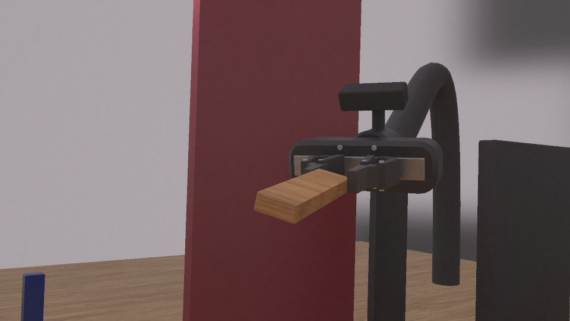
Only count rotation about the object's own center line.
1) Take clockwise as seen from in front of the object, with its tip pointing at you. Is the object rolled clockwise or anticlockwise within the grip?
Clockwise

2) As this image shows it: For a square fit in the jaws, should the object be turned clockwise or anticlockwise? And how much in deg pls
14° anticlockwise

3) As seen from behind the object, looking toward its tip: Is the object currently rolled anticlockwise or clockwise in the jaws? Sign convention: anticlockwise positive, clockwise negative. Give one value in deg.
14

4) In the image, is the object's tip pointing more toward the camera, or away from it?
Toward
